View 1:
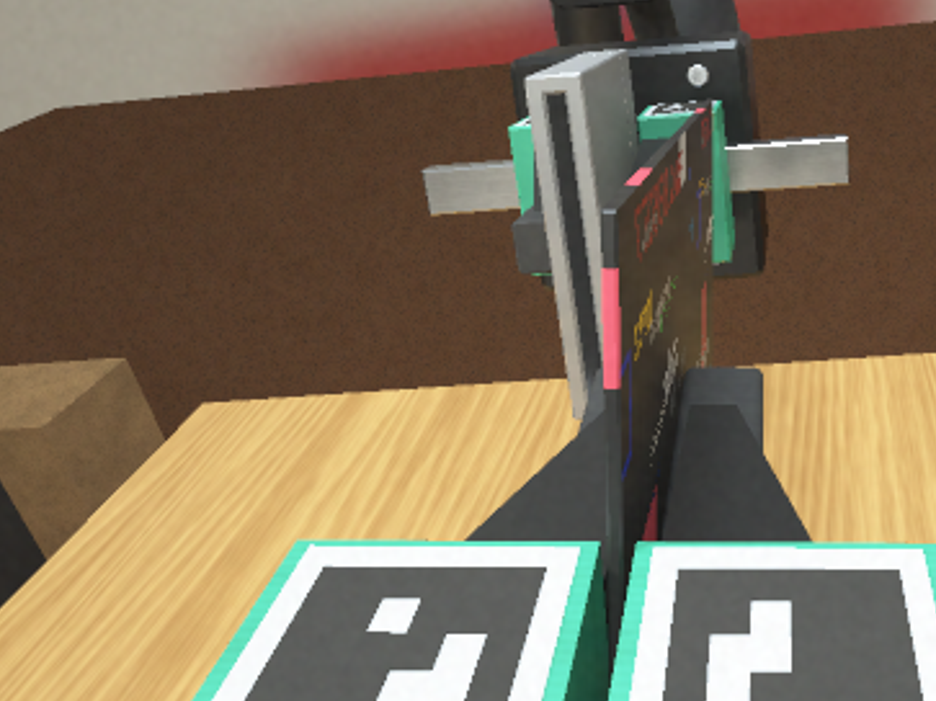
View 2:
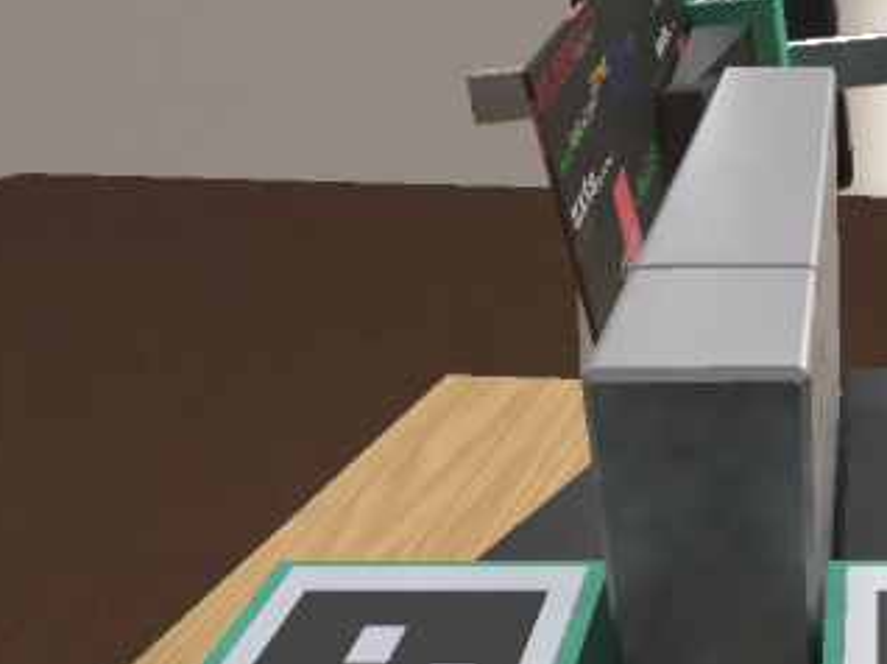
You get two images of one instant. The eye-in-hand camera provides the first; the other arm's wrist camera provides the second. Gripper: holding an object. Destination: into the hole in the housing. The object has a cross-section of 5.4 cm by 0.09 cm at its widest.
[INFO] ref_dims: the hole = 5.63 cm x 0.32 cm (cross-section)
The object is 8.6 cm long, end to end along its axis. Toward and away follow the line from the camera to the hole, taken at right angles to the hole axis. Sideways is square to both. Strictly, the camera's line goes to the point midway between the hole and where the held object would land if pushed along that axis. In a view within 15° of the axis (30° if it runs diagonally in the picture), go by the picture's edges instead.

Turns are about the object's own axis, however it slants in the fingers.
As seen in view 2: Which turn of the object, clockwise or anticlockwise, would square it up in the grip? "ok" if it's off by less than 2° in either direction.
ok
